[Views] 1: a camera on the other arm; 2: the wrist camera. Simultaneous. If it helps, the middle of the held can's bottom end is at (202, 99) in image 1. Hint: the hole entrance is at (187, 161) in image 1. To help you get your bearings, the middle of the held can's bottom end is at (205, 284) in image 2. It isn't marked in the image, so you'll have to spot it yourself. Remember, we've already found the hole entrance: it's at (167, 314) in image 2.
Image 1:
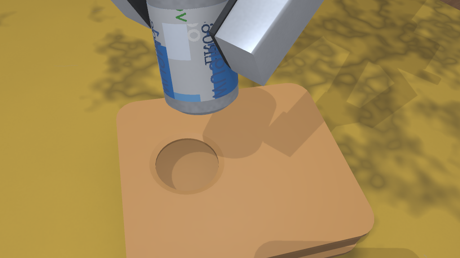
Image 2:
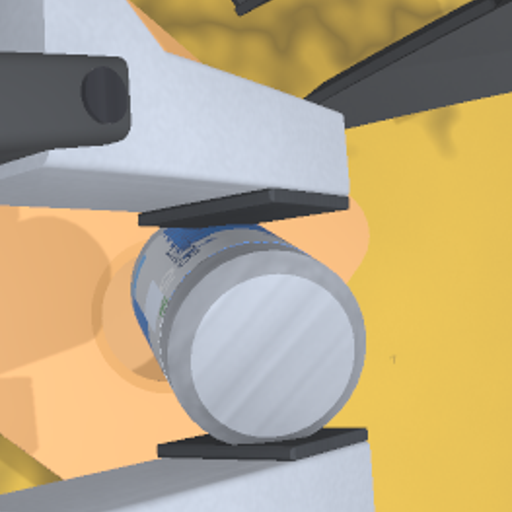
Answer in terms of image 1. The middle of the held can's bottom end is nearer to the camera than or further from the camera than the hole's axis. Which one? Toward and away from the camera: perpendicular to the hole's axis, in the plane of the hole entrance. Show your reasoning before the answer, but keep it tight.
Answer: Image 1: leading end at (202, 99), hole at (187, 161)
Image 2: leading end at (205, 284), hole at (167, 314)
Let g be the gap along the axis, d the offset away from image 1's camera, and s the offset to the right in image 1
s ≈ 4.7 mm
In image 1 it looks 17.7 mm out along the axis: 0.56 g + 0.83 d - 0.03 s = 17.7
In image 2 it looks 5.6 mm out along the axis: 0.29 g - 0.8 d - 0.52 s = 5.6
Solving: g = 30.4 mm, d = 1.0 mm
Final answer: further

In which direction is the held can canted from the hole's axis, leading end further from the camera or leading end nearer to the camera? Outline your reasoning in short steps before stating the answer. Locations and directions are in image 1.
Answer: Leading end at (202, 99)
20 mm back along its center line: (194, 31)
If it were straight, that would be at (204, 42)
The difference has a component of 13.7 px further from the camera
At about 2.46 px/mm, that's 13.7 / 2.46 = 5.6 mm
Its rear end leans asin(5.6 / 20) = 16° that way, so its leading end points nearer to the camera
Final answer: nearer

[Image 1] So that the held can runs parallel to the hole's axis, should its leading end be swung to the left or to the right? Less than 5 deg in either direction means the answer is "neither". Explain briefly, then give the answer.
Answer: Leading end at (202, 99)
20 mm back along its center line: (194, 31)
If it were straight, that would be at (204, 42)
The difference has a component of 9.7 px to the left
At about 4.03 px/mm, that's 9.7 / 4.03 = 2.4 mm
Its rear end leans asin(2.4 / 20) = 7° that way, so its leading end points to the right
Final answer: left
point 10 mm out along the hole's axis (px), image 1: (186, 144)
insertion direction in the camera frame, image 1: [-0.08, 0.63, 0.77]
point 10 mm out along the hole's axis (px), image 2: (186, 312)
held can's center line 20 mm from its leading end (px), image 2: (238, 319)
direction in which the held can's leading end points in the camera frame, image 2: [-0.28, -0.29, 0.92]
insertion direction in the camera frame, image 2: [-0.41, -0.01, 0.91]
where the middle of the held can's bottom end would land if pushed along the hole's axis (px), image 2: (145, 297)
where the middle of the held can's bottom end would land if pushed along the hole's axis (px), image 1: (200, 158)

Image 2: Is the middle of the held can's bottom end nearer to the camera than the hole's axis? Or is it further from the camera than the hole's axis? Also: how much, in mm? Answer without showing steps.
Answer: 3.3 mm nearer

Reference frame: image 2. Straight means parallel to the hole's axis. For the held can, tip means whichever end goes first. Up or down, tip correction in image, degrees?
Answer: Down 14°
